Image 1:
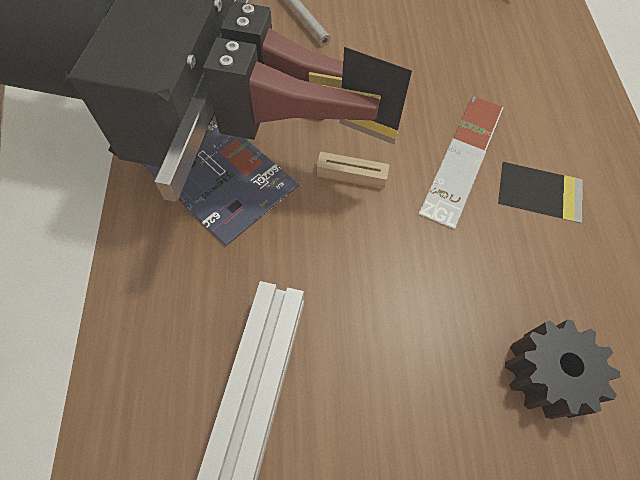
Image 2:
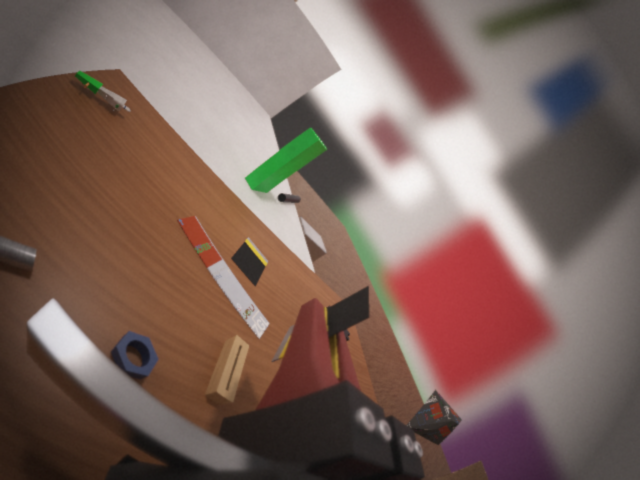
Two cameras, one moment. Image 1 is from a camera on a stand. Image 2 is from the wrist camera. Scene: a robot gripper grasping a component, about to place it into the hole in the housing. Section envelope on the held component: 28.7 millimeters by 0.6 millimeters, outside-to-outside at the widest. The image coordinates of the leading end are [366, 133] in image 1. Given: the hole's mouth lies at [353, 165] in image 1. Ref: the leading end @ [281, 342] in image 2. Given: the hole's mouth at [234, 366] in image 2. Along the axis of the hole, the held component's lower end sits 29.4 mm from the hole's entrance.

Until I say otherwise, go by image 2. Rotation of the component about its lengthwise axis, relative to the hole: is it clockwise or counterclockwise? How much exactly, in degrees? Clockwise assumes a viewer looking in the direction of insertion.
Clockwise, 15°
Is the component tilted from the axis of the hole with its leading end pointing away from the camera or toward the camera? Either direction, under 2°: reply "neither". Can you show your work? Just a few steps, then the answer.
Leading end at [281, 342]
30 mm back along its center line: [338, 315]
If it were straight, that would be at [337, 314]
The difference has a component of 0.4 px toward the camera
At about 0.79 px/mm, that's 0.4 / 0.79 = 0.5 mm
Its rear end leans asin(0.5 / 30) = 1° that way, so its leading end points away from the camera
So: neither
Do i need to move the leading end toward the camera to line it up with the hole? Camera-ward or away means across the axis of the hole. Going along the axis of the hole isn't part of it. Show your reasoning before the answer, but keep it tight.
Image 2: leading end at [281, 342], hole at [234, 366]
Image 1: leading end at [366, 133], hole at [353, 165]
Let g be the gap along the axis, d the offset away from image 2's camera, and s the offset downward in image 2
s ≈ -1.1 mm
In image 2 it looks 24.1 mm out along the axis: 0.72 g + 0.7 d = 24.1
In image 1 it looks 15.7 mm out along the axis: 0.59 g - 0.52 d - 0.62 s = 15.7
Solving: g = 29.3 mm, d = 4.3 mm
So: Yes
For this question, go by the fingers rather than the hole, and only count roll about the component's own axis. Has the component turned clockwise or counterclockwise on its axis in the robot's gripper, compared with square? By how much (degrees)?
Clockwise, 15°
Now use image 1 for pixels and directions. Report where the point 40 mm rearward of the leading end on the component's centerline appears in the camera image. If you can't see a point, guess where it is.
[376, 67]
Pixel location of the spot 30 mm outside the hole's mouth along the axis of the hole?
[358, 128]
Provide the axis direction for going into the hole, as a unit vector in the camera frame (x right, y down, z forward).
[-0.02, 0.44, 0.90]
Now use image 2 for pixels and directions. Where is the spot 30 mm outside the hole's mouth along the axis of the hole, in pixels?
[279, 346]
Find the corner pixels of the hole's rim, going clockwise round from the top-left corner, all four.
[240, 344], [242, 346], [228, 390], [225, 389]
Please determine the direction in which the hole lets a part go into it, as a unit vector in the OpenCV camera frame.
[-0.82, 0.53, 0.23]
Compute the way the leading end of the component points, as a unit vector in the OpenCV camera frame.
[-0.82, 0.52, 0.25]
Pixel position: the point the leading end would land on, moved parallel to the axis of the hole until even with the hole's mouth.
[238, 362]
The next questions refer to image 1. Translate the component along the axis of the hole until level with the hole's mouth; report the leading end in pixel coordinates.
[360, 169]
